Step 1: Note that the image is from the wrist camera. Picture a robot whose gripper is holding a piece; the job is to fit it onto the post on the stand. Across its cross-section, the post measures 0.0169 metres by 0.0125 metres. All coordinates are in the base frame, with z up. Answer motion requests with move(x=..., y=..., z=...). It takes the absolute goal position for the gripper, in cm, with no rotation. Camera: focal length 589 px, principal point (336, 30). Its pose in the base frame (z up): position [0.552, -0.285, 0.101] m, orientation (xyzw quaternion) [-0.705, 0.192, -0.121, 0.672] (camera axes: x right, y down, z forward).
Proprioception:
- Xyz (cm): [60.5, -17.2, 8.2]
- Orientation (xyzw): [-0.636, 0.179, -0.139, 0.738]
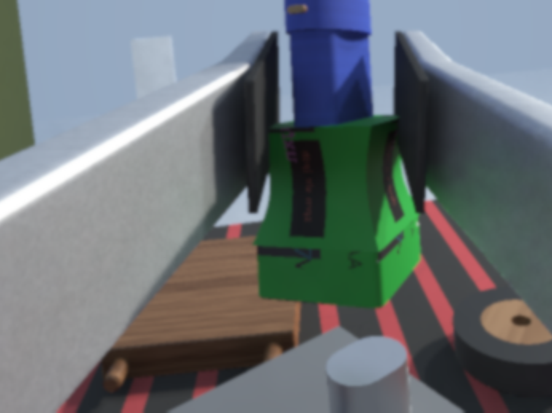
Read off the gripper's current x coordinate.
60.5 cm
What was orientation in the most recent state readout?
[-0.636, 0.179, -0.139, 0.738]
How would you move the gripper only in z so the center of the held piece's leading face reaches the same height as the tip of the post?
move(x=60.5, y=-17.2, z=6.4)
